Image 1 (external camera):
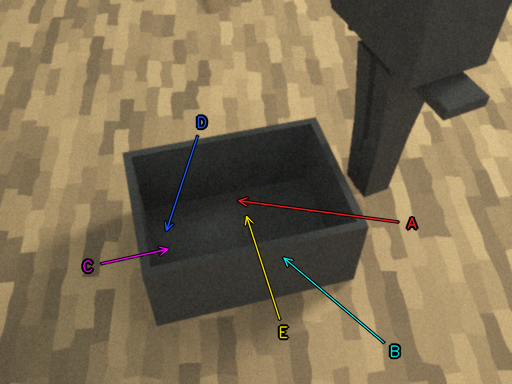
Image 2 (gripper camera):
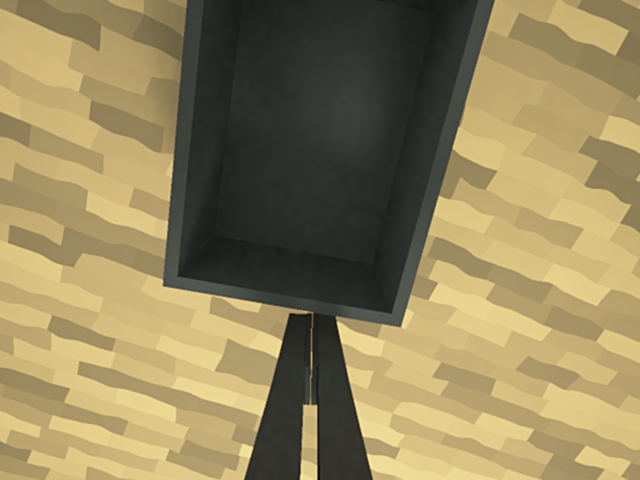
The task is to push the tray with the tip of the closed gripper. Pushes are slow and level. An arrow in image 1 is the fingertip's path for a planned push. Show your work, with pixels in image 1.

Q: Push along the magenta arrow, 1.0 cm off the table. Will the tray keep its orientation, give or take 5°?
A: Center of mass: (240, 222)
Path: (101, 263) to (167, 249)
Looking along the push, its line passes 0.1 cm right of the center of mass.
That leaves almost no lever to turn it.
Answer: Yes.
